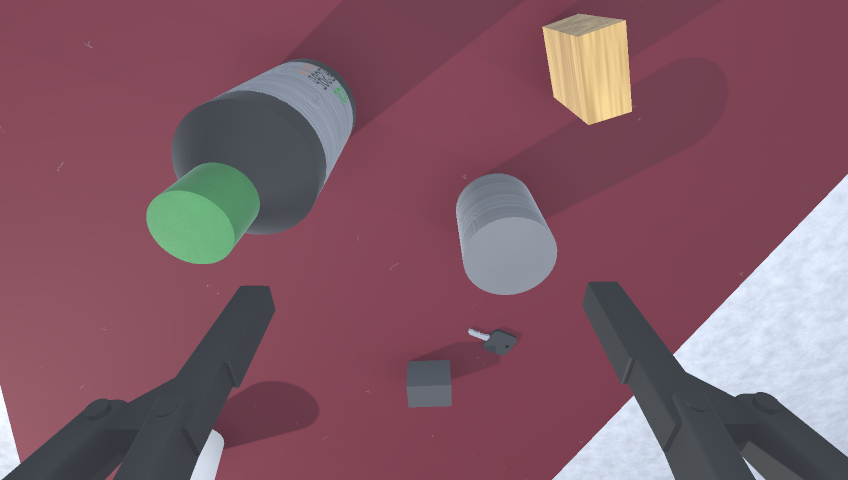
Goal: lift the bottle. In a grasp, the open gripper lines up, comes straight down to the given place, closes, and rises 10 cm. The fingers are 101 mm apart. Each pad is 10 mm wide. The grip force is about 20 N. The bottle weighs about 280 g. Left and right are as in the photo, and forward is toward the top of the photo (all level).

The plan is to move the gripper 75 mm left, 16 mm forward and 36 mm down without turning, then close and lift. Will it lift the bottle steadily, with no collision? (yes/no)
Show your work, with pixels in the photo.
Open fingertips: [97, 203] and [363, 199]
Their height above the table: 141 mm
Way in: clear.
The fingers overlap it by 23 mm from their tips.
Width at the pads: 27 mm
Once gripped, the pads press on it head-on.
Weight: about 280 g
Center of mass: [279, 139], 1 mm horizontally from the middle of where it's gripped
The pads can hold that.
Answer: yes

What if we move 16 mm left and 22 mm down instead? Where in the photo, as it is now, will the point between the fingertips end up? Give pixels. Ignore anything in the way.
[385, 258]

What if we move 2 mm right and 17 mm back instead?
[434, 334]

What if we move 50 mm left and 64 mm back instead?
[303, 418]

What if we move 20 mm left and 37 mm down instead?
[378, 237]

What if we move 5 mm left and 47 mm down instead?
[416, 224]

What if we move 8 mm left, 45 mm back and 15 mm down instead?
[408, 357]

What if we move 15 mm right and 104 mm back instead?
[459, 474]

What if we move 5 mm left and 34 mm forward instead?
[411, 199]
